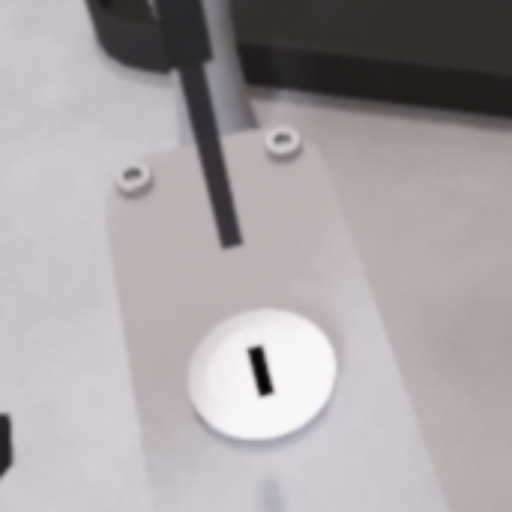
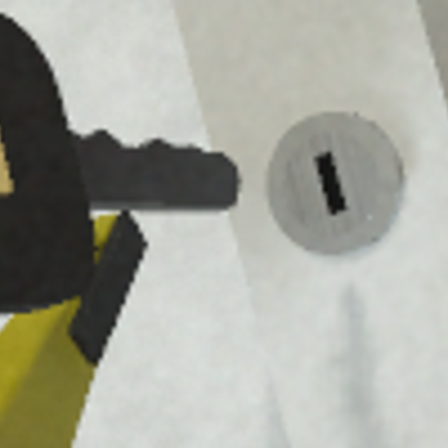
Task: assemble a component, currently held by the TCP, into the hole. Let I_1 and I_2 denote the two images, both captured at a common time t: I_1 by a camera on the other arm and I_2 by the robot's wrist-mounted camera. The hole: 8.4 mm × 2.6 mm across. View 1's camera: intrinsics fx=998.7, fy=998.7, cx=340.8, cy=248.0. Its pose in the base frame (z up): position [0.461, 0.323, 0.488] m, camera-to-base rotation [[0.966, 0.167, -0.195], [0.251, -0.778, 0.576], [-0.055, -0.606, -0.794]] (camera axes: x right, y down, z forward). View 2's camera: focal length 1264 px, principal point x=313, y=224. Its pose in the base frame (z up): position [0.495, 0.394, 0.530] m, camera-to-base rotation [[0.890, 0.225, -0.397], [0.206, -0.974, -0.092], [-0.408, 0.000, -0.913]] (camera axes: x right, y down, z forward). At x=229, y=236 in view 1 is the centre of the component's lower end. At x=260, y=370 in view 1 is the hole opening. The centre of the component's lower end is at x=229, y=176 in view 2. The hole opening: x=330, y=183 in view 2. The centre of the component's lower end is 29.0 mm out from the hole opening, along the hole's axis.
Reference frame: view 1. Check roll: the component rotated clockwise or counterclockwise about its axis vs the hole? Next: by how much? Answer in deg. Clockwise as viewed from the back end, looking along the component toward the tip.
0.0°
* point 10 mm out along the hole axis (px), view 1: x=251, y=330
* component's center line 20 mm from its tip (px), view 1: x=198, y=104
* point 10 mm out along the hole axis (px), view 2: x=299, y=181
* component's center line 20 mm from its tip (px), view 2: x=135, y=169
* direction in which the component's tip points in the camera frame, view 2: [0.41, 0.00, 0.91]
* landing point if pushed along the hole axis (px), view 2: x=330, y=183
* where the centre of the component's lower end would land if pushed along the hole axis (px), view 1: x=260, y=370
